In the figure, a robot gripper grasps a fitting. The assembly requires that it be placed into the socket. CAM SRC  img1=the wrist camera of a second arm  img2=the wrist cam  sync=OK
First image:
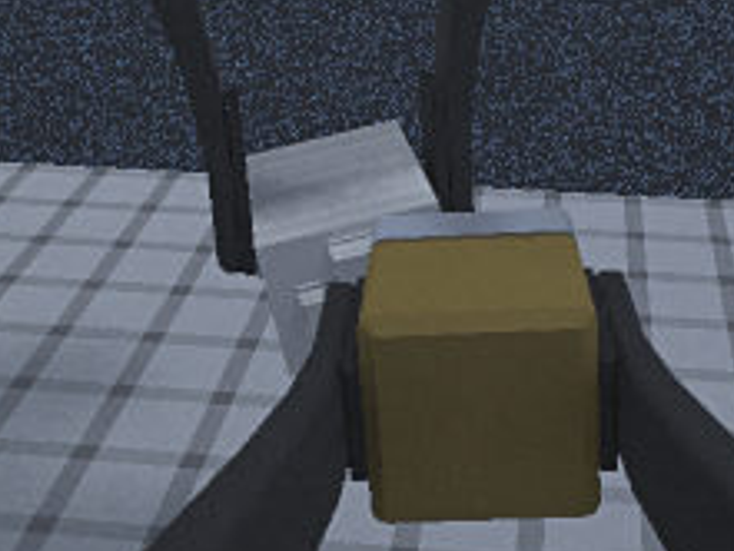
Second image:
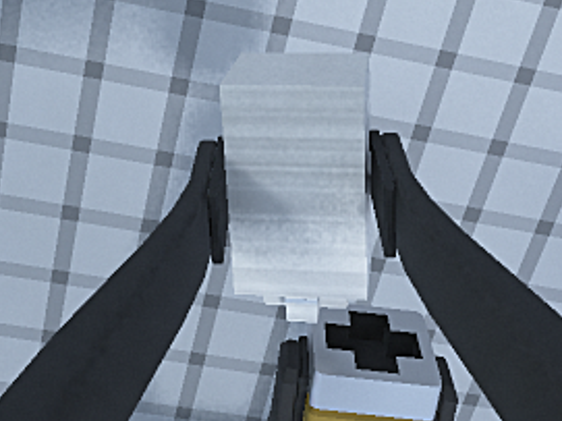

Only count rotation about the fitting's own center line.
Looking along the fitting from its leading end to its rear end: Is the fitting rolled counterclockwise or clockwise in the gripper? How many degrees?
8° counterclockwise
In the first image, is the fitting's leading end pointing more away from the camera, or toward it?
Toward
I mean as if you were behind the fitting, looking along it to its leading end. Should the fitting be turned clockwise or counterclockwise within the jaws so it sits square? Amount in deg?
8° counterclockwise
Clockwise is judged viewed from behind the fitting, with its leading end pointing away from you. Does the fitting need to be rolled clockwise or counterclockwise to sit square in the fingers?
Counterclockwise
